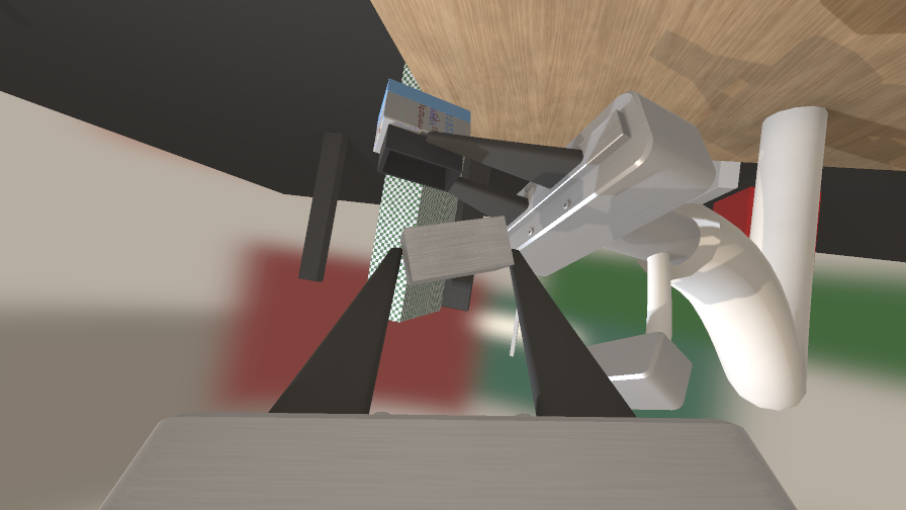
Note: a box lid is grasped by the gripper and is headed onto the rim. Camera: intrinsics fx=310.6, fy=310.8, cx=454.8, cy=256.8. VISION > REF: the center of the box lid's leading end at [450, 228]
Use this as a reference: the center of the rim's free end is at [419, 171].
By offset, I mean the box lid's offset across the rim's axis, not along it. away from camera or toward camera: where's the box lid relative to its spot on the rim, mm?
toward camera, 3.2 mm
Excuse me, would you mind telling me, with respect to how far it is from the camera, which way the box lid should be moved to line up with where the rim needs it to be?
Farther from the camera
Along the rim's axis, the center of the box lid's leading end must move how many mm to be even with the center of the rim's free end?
36.1 mm
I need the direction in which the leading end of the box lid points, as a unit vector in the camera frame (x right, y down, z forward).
[-0.18, -0.98, 0.12]
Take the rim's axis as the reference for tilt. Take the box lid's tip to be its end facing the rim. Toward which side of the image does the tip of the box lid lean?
Left
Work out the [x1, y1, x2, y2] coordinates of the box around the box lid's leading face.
[400, 215, 504, 240]
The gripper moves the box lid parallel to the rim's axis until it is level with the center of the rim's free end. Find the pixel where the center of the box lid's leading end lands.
[451, 169]
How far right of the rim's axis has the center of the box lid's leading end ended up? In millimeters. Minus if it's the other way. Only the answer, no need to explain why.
16.9
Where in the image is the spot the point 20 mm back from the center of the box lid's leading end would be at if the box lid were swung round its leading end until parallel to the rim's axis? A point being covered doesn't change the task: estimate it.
[449, 266]
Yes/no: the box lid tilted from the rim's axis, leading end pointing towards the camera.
Yes
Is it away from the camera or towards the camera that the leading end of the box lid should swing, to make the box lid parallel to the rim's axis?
Away
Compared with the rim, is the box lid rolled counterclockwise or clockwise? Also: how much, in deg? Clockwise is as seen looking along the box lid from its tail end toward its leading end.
Counterclockwise, 12°
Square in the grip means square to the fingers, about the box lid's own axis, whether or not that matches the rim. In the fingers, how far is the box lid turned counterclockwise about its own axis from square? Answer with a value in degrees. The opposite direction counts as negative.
-13
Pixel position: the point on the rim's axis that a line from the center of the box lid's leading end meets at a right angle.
[414, 229]
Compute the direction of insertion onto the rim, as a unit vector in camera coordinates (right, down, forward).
[0.01, -0.90, 0.44]
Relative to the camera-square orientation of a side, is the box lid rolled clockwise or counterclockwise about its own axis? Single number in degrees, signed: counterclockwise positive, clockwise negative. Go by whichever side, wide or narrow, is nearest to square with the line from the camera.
-15
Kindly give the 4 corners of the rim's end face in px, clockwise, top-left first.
[385, 146], [462, 171], [447, 192], [377, 171]
